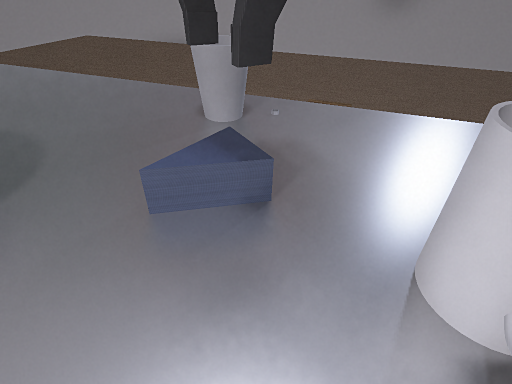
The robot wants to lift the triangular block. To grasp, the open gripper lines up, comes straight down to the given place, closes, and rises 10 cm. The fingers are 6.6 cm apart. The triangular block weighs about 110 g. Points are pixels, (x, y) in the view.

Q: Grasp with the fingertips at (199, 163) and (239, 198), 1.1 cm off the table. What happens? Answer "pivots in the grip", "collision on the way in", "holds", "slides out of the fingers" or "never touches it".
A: holds
